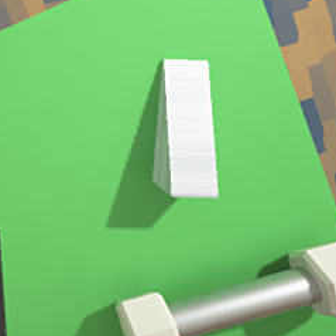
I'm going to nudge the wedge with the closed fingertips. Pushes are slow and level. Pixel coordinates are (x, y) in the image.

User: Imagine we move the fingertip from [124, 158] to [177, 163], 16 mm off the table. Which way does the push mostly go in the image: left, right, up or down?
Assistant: right

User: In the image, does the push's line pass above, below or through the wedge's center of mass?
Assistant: Below it

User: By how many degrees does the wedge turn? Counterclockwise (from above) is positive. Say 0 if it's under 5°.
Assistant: 11
